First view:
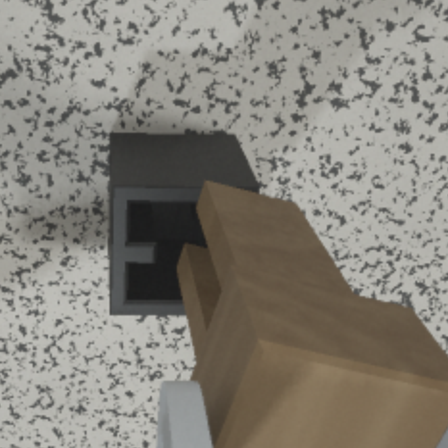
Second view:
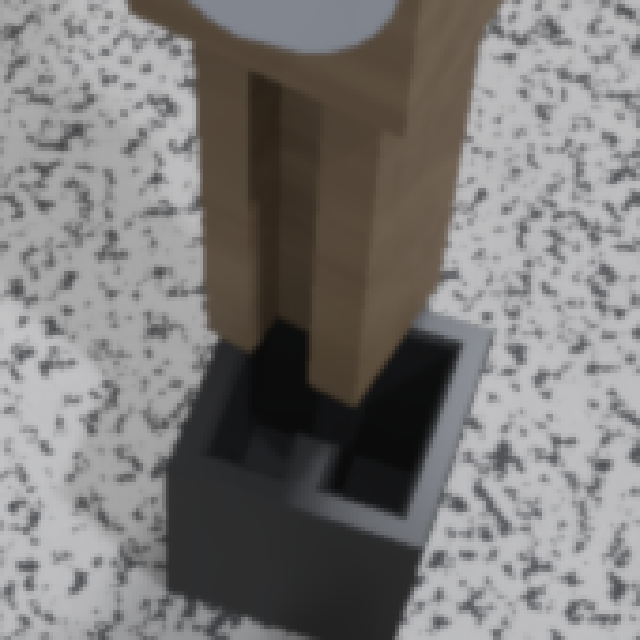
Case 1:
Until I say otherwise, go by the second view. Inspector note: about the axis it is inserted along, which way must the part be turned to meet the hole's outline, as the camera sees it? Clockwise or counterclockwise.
counterclockwise

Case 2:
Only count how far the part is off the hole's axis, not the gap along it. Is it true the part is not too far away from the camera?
No

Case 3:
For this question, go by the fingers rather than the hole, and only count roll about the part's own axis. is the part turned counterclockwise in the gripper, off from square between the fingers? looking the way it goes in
no

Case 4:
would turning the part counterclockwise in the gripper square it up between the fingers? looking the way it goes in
yes

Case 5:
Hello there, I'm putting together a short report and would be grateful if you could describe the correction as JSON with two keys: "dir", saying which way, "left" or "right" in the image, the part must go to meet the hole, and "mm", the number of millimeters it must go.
{"dir": "right", "mm": 3.0}

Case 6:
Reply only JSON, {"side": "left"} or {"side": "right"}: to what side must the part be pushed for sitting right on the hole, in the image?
{"side": "right"}

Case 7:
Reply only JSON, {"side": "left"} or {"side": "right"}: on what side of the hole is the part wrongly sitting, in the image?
{"side": "left"}

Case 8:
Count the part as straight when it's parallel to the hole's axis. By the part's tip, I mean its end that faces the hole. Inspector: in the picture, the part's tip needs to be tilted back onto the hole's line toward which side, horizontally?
Left

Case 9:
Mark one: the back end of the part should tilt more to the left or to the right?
right
